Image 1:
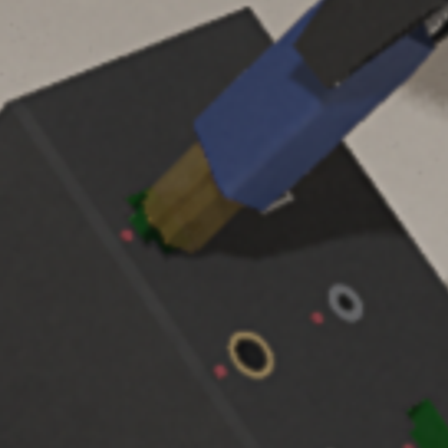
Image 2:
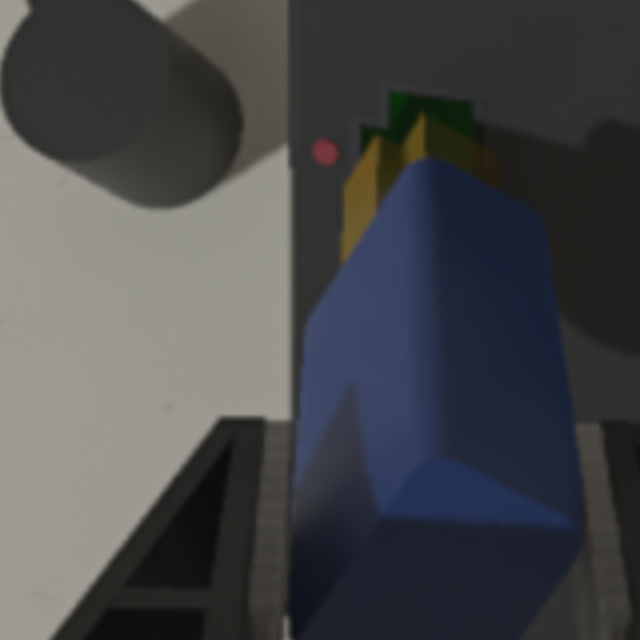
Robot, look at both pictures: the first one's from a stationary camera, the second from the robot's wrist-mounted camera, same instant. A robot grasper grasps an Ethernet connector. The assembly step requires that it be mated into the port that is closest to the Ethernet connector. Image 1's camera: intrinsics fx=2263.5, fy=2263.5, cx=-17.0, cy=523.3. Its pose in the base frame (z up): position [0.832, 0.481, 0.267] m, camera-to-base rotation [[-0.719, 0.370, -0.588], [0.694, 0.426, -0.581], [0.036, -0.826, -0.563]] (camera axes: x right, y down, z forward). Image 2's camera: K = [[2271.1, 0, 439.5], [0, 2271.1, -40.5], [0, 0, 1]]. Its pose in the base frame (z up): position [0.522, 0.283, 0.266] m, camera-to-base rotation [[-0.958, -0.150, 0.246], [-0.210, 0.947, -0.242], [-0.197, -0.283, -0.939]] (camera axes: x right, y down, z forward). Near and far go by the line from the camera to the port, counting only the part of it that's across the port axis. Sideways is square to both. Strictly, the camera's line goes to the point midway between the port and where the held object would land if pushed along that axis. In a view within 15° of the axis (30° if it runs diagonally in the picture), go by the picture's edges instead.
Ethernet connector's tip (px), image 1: (168, 222)
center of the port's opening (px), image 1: (158, 220)
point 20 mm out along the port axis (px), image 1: (222, 158)
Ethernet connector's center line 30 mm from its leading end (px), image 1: (290, 108)
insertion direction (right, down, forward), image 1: [-0.46, 0.41, 0.79]
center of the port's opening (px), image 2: (429, 164)
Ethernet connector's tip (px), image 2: (421, 191)
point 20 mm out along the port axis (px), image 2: (354, 286)
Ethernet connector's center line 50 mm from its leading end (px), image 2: (433, 552)
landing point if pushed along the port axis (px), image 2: (427, 181)
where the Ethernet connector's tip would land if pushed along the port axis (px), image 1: (163, 228)

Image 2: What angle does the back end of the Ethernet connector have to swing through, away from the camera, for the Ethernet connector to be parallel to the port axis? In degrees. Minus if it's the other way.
10.3

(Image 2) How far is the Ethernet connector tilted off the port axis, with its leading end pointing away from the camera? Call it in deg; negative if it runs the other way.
10.3

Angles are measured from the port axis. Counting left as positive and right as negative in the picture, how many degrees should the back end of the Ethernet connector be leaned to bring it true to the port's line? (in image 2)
13.1°

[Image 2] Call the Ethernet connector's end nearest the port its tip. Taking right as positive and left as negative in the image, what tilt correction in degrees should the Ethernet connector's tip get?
13.1°

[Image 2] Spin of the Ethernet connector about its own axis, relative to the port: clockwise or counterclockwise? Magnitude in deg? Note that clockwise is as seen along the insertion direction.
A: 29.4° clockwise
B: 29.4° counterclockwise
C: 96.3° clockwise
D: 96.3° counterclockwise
A

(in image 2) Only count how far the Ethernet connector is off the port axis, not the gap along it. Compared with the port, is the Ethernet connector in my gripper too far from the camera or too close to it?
It's too far from the camera.

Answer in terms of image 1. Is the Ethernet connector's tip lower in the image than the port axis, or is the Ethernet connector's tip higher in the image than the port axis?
lower

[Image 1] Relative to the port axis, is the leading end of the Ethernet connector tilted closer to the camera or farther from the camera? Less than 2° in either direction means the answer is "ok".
closer
